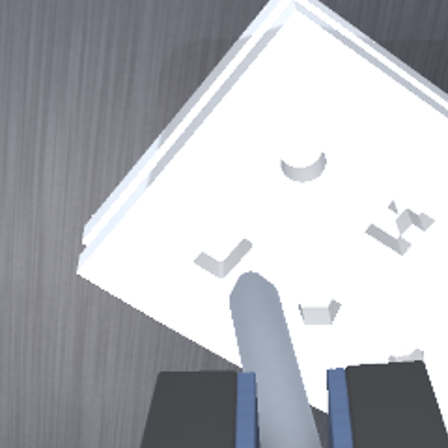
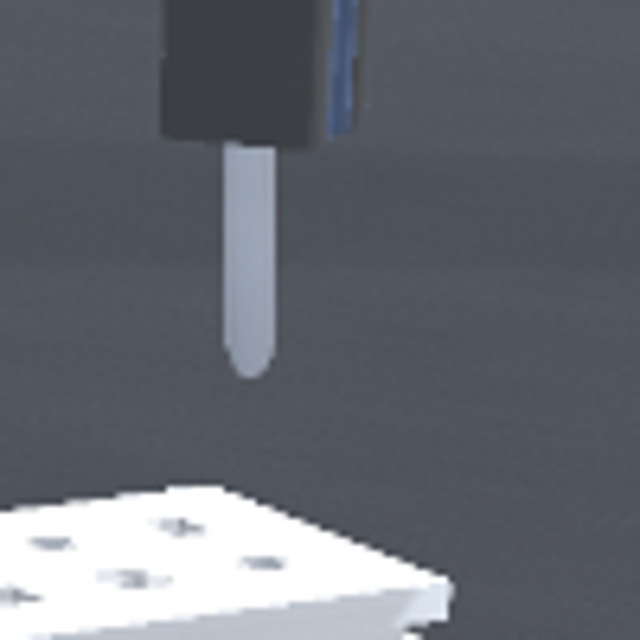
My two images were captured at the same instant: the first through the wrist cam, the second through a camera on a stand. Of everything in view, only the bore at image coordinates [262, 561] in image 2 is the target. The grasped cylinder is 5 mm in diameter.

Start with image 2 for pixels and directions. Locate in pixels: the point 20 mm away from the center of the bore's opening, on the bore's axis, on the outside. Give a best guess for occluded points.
(268, 363)

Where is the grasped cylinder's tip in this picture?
(250, 372)

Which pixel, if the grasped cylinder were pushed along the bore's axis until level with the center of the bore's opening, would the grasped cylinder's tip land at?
(245, 540)

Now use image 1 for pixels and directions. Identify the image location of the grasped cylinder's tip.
(249, 281)

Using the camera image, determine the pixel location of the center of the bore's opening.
(303, 163)

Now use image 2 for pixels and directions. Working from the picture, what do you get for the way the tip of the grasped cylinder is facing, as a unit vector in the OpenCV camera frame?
[0.04, 0.95, 0.30]

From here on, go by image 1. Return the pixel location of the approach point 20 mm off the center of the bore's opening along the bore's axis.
(323, 260)

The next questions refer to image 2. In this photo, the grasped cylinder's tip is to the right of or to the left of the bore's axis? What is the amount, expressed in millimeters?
1.7 mm left

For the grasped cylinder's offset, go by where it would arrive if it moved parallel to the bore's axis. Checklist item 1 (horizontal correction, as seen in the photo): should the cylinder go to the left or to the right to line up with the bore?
Right

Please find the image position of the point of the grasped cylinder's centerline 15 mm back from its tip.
(249, 226)

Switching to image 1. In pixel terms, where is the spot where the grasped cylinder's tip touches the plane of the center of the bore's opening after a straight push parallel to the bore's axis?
(242, 196)

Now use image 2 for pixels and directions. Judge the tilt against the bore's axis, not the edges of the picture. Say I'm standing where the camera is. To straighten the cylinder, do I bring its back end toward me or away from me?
Away

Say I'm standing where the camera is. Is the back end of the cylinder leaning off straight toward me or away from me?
Toward

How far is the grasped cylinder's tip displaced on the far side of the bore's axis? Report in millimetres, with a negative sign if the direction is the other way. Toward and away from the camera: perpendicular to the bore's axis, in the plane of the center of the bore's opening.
8.0

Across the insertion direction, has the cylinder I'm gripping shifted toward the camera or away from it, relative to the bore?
It has shifted away from the camera.

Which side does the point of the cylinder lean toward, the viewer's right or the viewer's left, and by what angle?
The viewer's right, 2.2°

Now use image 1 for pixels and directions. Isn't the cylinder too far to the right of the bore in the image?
No

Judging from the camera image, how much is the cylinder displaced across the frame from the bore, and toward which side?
7.6 mm toward the left
